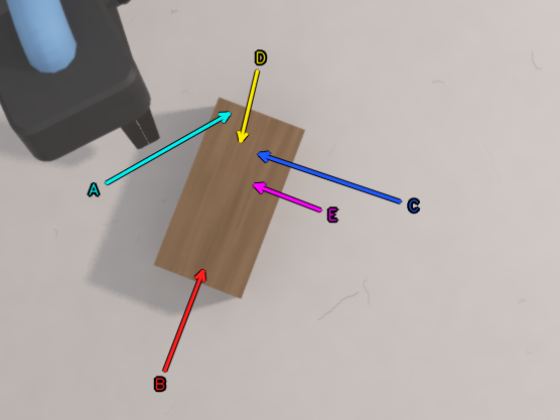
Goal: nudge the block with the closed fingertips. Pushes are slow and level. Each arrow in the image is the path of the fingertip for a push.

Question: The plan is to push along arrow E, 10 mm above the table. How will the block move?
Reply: It slides, and turns counterclockwise by about 30° (seen from above).
